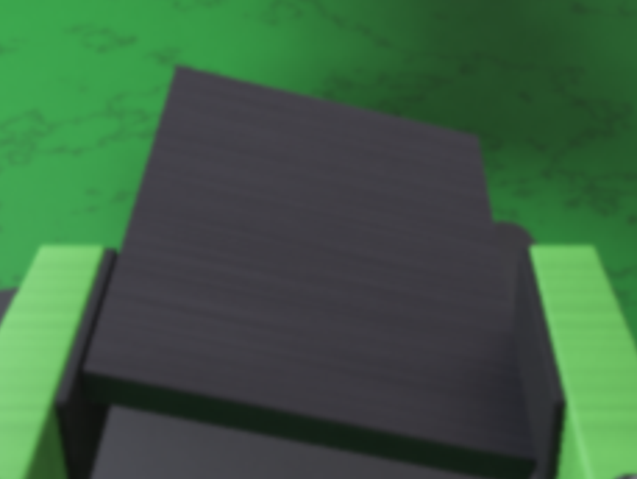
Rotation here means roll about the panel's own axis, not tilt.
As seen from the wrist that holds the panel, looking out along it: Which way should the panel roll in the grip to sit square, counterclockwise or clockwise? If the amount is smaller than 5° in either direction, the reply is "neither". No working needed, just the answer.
counterclockwise
